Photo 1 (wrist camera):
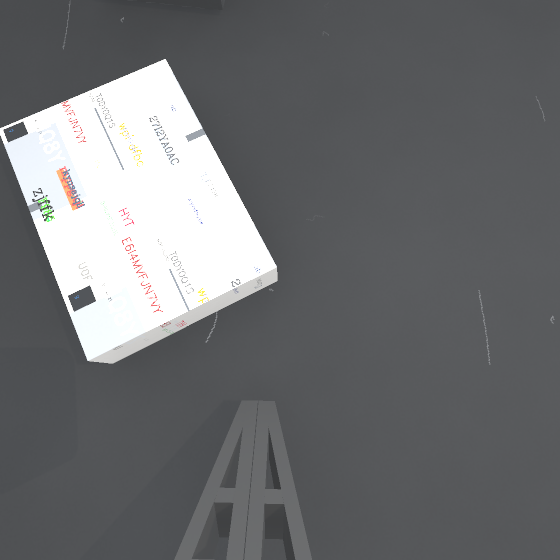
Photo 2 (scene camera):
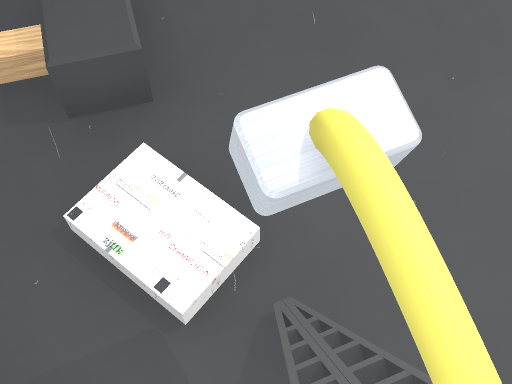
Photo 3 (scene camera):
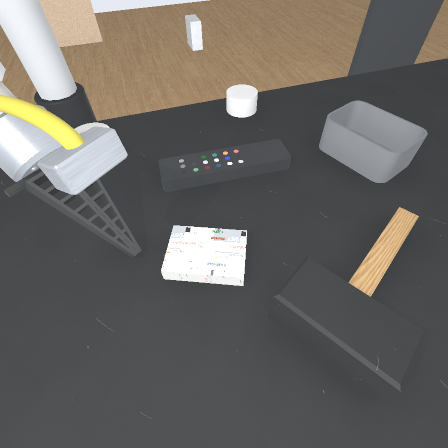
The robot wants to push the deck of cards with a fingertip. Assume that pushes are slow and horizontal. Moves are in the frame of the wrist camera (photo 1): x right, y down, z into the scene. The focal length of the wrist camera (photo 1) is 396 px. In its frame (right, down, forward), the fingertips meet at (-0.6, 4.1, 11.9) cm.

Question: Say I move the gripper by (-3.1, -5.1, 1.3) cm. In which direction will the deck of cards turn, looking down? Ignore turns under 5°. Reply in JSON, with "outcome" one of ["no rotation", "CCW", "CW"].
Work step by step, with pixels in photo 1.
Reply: The push goes from (258, 415) to (167, 249).
In photo 1, it goes mostly up.
The center of mass is at (139, 206).
The push's line passes through the center of mass.
Pushing up, through the center of mass, slides it with almost no turn.
Answer: {"outcome": "no rotation"}
